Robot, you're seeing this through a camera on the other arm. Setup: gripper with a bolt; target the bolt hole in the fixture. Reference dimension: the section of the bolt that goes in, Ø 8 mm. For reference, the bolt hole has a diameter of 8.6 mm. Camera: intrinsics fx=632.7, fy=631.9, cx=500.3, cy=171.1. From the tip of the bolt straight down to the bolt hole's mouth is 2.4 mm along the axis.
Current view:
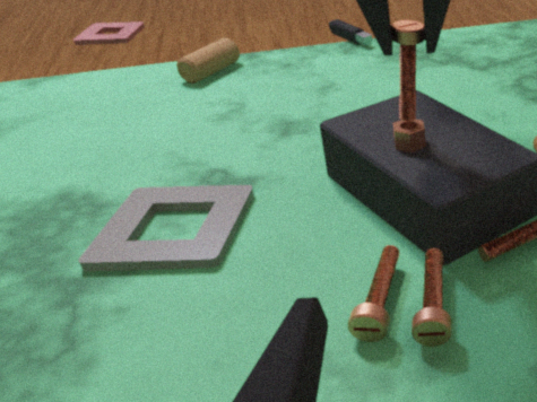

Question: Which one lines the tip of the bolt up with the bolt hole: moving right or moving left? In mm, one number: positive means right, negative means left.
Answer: 0.2
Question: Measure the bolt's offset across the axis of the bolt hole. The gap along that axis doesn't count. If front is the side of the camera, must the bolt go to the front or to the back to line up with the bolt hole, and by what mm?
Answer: To the front, 2.7 mm.
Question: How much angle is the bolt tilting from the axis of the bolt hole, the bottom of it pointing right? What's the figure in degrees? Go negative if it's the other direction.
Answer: -4
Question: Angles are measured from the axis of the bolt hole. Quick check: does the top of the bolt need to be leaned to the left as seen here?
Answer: Yes.
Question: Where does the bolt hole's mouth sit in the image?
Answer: (408, 125)
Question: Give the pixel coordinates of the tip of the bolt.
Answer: (407, 118)
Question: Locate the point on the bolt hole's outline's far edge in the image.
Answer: (408, 121)
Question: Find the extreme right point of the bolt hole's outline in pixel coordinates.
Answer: (417, 124)
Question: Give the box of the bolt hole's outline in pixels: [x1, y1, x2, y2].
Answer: [399, 121, 417, 129]
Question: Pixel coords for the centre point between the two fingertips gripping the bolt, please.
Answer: (409, 50)
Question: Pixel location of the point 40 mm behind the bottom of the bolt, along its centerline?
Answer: (408, 40)
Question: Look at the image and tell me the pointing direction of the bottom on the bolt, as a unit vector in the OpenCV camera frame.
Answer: [-0.08, 0.85, 0.53]
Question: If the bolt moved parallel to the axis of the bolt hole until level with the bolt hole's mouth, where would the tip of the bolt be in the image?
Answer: (408, 122)
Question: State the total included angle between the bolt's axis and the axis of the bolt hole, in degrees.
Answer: 4°
